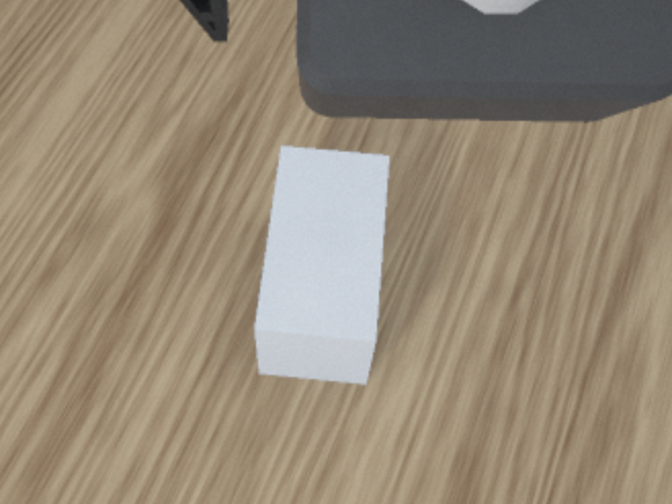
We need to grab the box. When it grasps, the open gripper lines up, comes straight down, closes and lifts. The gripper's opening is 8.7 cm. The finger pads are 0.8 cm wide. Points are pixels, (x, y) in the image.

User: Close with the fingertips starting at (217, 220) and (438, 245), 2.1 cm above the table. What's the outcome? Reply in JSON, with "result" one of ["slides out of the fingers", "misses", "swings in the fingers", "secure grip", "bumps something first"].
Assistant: {"result": "secure grip"}
